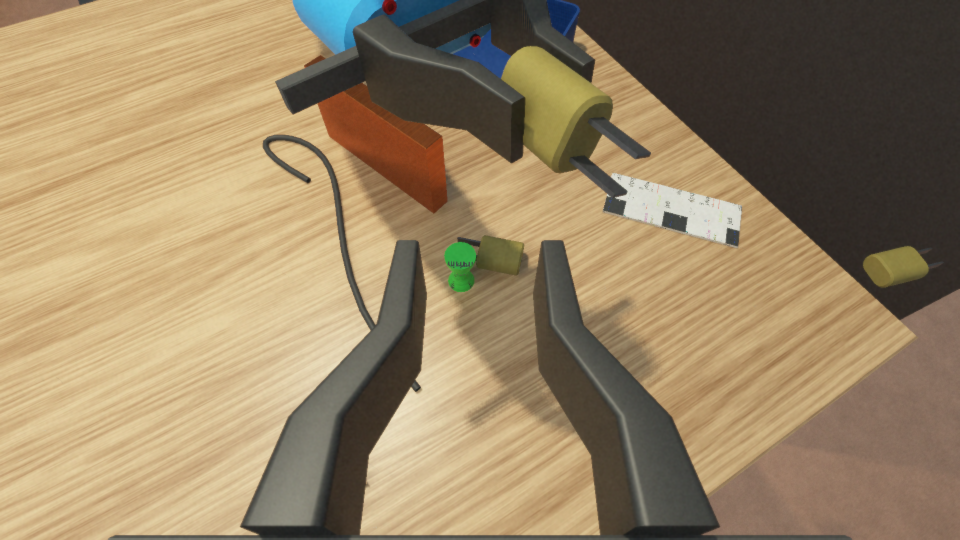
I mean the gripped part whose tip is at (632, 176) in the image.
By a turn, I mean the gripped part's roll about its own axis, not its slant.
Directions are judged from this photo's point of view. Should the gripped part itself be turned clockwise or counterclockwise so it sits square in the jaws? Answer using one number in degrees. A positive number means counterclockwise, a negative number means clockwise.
25
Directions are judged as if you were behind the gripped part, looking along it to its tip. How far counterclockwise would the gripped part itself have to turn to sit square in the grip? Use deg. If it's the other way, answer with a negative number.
-25
